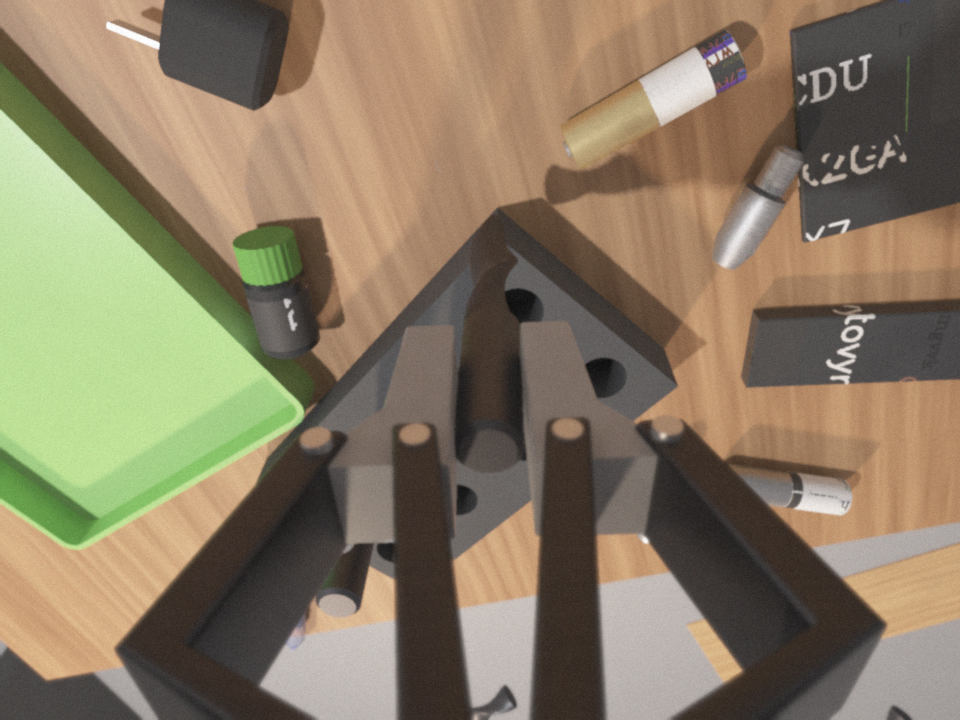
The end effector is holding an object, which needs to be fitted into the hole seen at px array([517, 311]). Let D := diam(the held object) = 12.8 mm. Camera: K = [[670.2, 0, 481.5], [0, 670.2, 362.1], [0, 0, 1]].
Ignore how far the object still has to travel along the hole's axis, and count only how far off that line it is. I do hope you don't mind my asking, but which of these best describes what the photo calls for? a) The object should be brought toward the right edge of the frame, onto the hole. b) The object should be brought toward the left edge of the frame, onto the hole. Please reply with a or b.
a
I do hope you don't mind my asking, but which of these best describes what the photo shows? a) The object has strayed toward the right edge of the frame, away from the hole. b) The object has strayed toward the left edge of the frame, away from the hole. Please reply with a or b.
b
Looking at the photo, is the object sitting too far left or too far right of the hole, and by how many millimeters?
Too far left, 7 mm
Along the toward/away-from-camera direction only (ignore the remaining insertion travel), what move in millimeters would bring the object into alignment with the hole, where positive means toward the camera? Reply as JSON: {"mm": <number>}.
{"mm": -28}
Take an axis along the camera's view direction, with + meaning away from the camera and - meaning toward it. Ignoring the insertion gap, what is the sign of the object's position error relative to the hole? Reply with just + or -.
-
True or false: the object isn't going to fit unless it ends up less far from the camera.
False
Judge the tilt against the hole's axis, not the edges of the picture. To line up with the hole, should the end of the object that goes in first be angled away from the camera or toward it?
away
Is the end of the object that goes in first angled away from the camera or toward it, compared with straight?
toward
